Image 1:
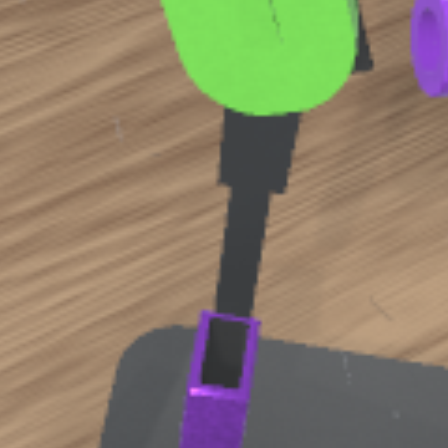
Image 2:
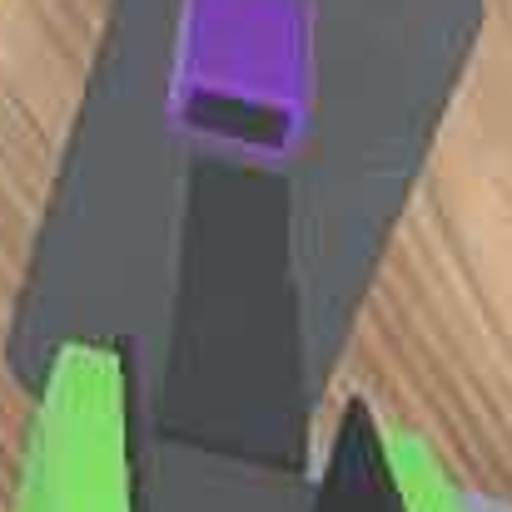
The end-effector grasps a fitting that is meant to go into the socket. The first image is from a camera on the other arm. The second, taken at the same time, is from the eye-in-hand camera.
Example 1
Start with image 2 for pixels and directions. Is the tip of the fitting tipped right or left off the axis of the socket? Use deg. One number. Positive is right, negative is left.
0
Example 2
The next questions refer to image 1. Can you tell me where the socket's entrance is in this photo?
(224, 352)
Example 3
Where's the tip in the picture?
(237, 285)
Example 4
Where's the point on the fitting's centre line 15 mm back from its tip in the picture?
(252, 185)
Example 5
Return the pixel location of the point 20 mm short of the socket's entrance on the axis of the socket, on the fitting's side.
(243, 227)
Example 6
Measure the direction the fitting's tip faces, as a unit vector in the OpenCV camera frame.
[-0.04, 0.73, 0.69]
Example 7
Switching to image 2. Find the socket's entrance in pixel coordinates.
(237, 118)
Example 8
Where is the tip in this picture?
(233, 181)
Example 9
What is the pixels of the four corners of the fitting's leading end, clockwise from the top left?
(191, 151), (288, 178), (275, 210), (180, 184)
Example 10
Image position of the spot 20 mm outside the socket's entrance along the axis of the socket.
(231, 231)
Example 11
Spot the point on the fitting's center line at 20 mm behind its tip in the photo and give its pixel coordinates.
(227, 305)
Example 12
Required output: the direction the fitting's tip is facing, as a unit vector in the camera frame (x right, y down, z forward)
[0.09, -0.49, 0.87]
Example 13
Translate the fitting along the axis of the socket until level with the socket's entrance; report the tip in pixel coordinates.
(237, 120)
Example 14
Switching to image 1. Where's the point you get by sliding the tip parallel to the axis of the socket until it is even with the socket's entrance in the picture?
(227, 352)
